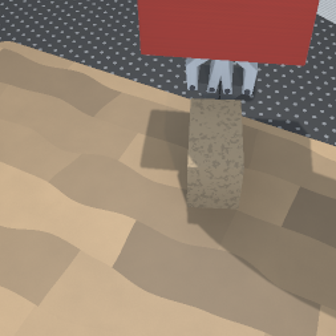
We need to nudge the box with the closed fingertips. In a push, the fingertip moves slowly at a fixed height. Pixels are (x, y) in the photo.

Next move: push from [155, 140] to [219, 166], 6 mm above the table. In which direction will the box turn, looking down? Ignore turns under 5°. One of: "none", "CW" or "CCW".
CW
